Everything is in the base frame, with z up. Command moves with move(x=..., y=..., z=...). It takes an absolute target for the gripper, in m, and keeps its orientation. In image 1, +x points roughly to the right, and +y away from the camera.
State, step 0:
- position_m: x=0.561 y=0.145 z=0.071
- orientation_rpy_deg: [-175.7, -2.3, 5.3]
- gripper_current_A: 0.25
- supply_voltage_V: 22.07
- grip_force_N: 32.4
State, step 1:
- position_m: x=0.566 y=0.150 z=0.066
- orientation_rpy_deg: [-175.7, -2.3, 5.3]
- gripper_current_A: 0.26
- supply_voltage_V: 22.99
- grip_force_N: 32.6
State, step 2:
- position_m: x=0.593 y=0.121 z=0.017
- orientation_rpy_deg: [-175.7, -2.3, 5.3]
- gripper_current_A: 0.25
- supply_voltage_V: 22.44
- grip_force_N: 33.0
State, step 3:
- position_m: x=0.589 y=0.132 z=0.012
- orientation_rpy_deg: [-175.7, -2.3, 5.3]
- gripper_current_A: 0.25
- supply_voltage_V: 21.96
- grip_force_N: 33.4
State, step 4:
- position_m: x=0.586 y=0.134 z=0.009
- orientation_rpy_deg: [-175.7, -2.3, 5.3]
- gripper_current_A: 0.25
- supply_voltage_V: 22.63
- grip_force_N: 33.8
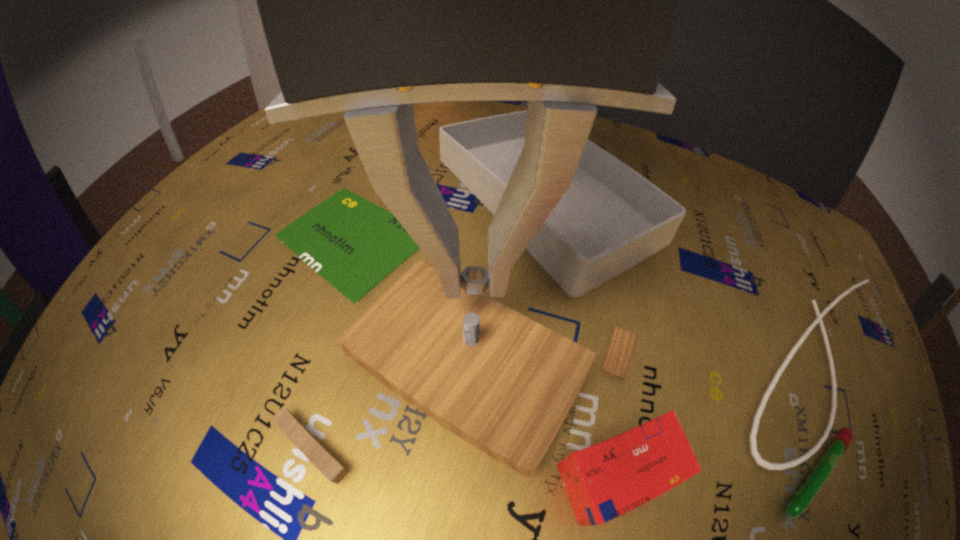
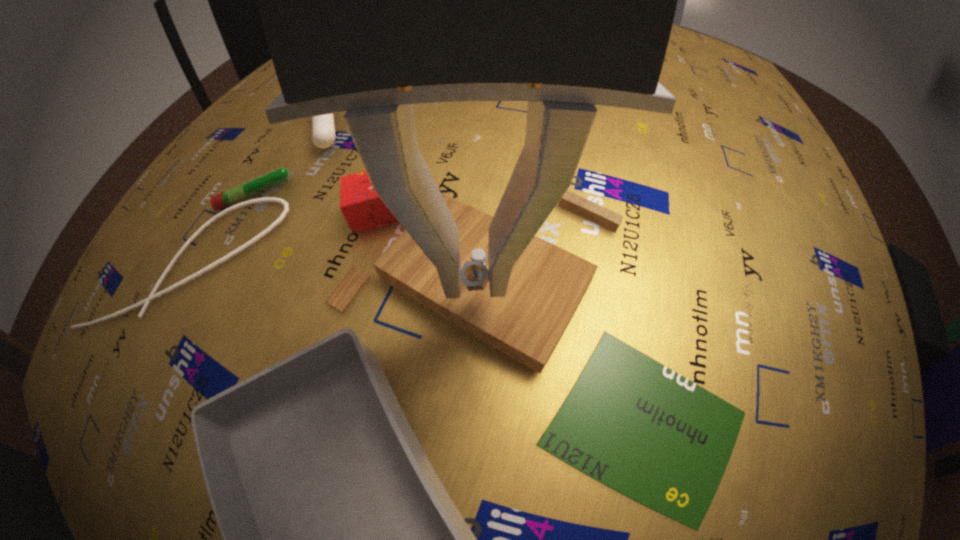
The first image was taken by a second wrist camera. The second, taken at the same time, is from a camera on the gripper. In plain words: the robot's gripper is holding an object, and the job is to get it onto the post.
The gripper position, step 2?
x=0.593 y=0.121 z=0.017

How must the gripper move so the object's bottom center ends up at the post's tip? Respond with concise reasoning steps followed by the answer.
Now at x=0.586 y=0.134 z=0.009
Move by x=0.000 y=-0.017 z=-0.003
x: 0.586 + 0.000 = 0.586
y: 0.134 - 0.017 = 0.117
z: 0.009 - 0.003 = 0.006
=> move(x=0.586, y=0.117, z=0.006)
